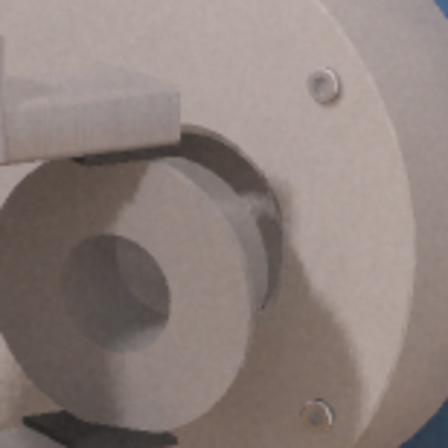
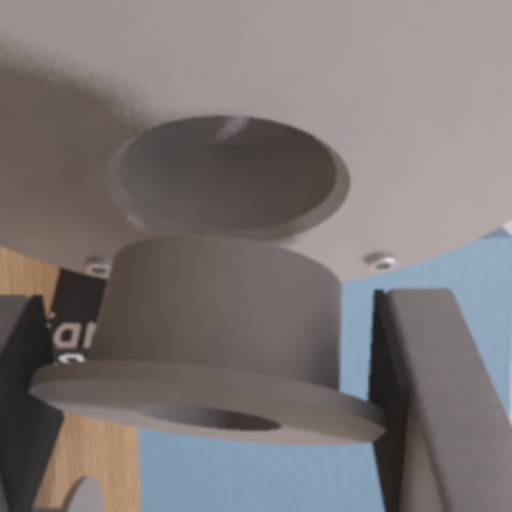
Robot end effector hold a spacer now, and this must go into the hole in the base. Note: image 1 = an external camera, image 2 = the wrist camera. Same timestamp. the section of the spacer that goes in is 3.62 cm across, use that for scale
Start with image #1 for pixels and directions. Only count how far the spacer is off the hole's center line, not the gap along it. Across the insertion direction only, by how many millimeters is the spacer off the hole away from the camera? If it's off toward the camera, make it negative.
-5 mm

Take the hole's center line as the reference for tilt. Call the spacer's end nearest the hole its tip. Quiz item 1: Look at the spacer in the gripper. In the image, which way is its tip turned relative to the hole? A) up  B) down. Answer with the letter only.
A

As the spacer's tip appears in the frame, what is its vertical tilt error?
Tip tilted up

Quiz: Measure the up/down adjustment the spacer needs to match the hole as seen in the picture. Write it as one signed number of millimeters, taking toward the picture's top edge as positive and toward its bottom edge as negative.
+2 mm

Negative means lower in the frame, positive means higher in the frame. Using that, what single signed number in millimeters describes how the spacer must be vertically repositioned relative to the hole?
+2 mm

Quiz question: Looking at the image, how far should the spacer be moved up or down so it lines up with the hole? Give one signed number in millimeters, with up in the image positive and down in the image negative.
+2 mm
